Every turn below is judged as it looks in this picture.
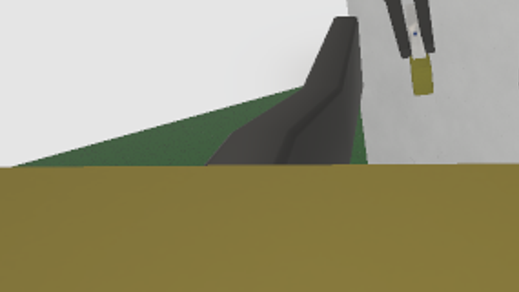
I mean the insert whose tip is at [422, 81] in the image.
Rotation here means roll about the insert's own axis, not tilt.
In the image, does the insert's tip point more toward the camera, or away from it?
Toward
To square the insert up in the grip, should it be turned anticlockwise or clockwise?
Anticlockwise
